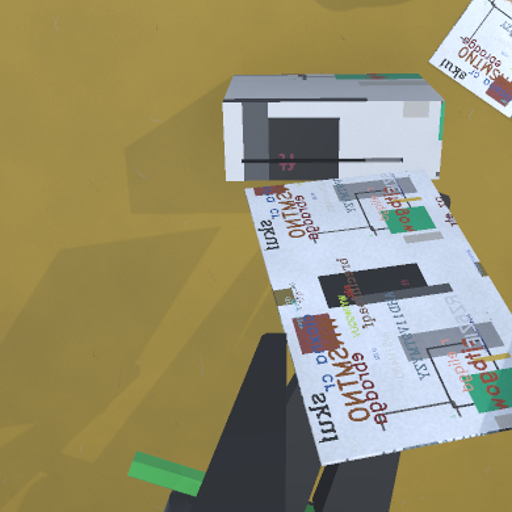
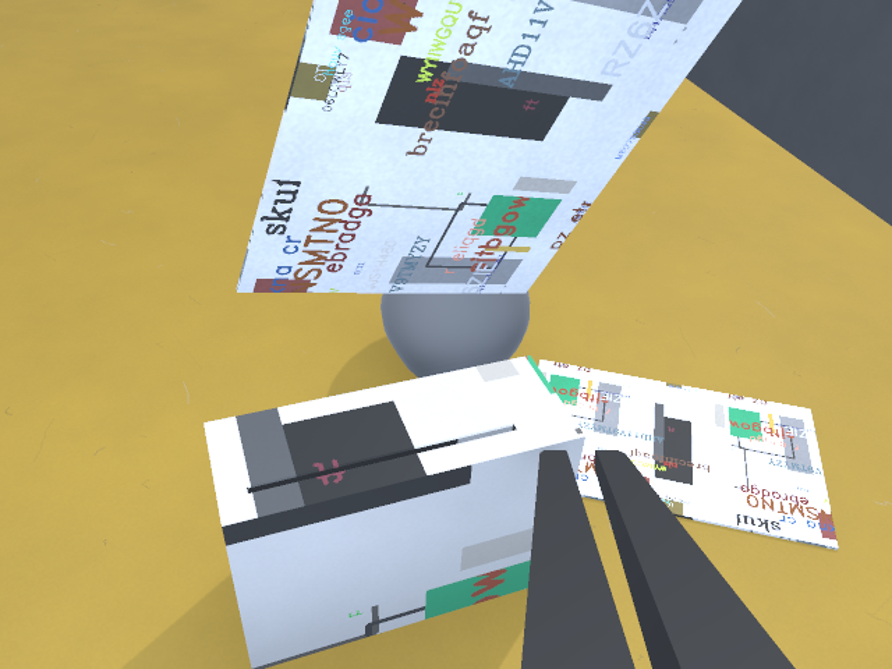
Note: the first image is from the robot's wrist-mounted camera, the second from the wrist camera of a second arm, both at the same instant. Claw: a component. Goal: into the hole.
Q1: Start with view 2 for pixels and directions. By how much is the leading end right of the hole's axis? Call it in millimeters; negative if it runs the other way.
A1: 0.8
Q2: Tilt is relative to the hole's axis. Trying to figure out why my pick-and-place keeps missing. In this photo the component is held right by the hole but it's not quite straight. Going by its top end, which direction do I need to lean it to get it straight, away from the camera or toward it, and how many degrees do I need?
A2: Away from the camera, 16°
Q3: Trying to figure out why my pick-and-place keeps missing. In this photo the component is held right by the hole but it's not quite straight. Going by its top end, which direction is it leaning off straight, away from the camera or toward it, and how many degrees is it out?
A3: Toward the camera, 16°
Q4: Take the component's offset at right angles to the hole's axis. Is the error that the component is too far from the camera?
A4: Yes
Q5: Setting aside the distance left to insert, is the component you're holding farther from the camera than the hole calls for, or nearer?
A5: Farther
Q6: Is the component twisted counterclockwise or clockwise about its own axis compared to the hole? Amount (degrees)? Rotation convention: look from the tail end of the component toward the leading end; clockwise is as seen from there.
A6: 0°
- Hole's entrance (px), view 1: (322, 160)
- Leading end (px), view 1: (336, 179)
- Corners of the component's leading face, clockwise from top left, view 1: (249, 187), (419, 169), (419, 171), (249, 190)
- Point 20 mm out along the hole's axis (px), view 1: (324, 179)
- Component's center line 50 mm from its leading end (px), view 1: (392, 307)
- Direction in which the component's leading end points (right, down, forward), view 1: [-0.22, -0.66, 0.72]
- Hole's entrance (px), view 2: (388, 456)
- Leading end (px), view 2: (393, 291)
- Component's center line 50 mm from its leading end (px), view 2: (517, 55)
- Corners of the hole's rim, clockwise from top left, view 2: (254, 485), (508, 426), (510, 430), (255, 490)
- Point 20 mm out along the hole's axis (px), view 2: (388, 381)
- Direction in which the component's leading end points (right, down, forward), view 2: [-0.36, 0.56, 0.75]
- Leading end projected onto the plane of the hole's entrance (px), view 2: (392, 435)
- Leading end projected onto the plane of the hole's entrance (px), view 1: (329, 145)
